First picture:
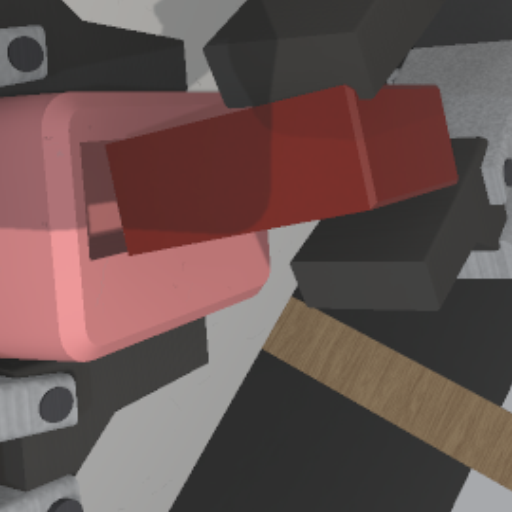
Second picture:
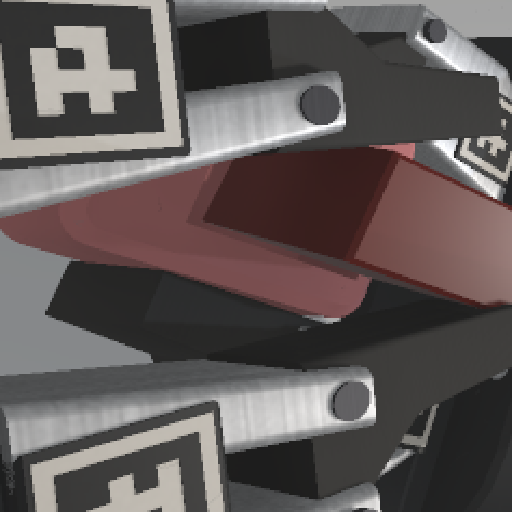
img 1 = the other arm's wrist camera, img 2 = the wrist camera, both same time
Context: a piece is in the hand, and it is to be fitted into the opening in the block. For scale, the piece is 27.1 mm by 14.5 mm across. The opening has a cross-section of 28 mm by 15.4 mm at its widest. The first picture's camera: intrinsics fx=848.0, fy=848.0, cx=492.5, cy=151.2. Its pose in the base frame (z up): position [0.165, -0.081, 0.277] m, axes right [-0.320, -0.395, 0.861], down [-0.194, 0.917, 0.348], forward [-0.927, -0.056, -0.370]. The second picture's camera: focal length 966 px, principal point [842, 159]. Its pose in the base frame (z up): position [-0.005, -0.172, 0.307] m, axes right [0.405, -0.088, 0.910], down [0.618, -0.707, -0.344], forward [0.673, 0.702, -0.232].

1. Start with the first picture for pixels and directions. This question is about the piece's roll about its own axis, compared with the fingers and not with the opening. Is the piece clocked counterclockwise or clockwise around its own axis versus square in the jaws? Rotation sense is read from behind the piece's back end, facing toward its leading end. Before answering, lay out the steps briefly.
Across its leading end, its midline runs from [173, 143] to [192, 234]
Square in the fingers, that would run from [159, 150] to [205, 225]
So it's rolled about 28° clockwise
=> Clockwise
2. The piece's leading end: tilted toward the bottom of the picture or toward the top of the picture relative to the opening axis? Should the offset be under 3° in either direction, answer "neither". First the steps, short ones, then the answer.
Leading end at [183, 189]
30 mm back along its center line: [367, 148]
If it were straight, that would be at [373, 183]
The difference has a component of 34.6 px toward the top of the picture
At about 7.62 px/mm, that's 34.6 / 7.62 = 4.5 mm
Its back end leans asin(4.5 / 30) = 9° that way, so its leading end points toward the bottom of the picture
=> Down
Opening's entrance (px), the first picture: [159, 189]
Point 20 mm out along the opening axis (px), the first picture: [280, 186]
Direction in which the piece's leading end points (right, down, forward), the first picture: [-0.92, 0.19, 0.33]
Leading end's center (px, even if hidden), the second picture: [309, 205]
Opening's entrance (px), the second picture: [296, 206]
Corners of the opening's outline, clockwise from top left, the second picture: [228, 123], [387, 193], [356, 280], [185, 222]
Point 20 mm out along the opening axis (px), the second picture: [377, 204]
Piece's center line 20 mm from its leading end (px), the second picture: [386, 223]
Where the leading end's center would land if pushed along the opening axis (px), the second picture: [294, 206]
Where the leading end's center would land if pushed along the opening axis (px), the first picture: [160, 189]
